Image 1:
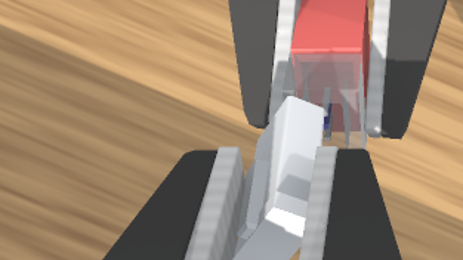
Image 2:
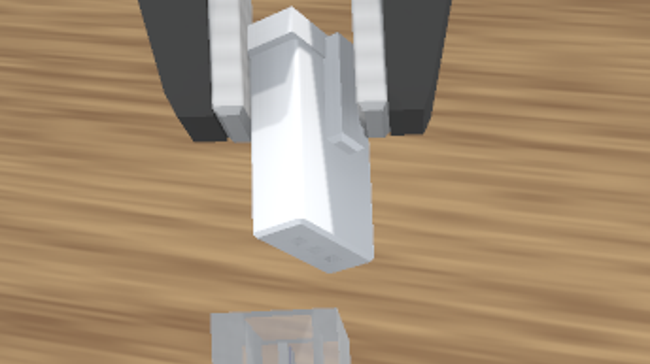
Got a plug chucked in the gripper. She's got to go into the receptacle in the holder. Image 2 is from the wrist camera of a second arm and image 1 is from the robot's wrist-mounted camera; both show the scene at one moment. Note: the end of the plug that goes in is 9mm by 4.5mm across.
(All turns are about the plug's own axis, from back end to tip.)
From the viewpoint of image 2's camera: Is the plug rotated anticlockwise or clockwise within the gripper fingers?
Anticlockwise

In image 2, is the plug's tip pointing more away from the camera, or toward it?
Toward

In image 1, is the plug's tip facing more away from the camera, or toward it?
Away

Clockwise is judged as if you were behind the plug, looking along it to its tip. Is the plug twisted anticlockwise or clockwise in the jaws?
Clockwise
